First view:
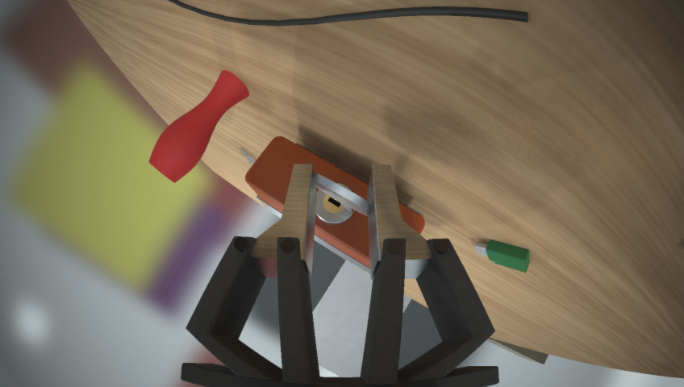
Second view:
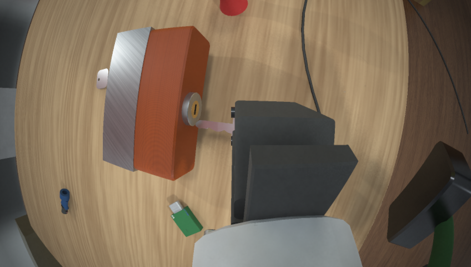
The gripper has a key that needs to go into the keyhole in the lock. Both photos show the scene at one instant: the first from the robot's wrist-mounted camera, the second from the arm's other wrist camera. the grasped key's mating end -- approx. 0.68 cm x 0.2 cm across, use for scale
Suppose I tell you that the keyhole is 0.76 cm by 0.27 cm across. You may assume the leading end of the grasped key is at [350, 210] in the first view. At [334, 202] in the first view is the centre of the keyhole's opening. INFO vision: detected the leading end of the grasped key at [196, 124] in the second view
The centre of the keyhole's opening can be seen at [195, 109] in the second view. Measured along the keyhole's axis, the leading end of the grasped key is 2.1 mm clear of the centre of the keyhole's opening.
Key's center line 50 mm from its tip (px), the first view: [339, 190]
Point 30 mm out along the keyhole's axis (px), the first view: [332, 183]
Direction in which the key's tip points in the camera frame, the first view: [0.12, 0.20, 0.97]
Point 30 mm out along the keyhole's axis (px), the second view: [235, 114]
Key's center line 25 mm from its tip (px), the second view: [227, 128]
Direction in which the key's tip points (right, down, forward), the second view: [-0.92, -0.13, 0.36]
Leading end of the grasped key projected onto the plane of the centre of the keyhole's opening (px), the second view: [193, 123]
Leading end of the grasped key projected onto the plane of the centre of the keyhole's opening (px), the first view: [350, 211]
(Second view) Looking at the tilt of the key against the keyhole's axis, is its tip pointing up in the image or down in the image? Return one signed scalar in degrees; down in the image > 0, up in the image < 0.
1
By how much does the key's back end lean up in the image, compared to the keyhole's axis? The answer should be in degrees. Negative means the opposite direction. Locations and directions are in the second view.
1
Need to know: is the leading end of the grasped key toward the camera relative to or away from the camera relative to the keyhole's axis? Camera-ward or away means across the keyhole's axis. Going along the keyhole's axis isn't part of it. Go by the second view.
Away
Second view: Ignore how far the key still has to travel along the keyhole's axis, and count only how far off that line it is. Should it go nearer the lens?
Yes
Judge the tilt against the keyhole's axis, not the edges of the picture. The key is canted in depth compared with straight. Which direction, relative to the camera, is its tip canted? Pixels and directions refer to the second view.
Away from the camera
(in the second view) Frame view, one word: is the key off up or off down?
down
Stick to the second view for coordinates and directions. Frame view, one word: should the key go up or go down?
up
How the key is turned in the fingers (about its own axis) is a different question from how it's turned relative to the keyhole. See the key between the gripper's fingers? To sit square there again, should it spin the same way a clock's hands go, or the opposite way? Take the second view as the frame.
It should spin the opposite way to a clock's hands, by 30°.
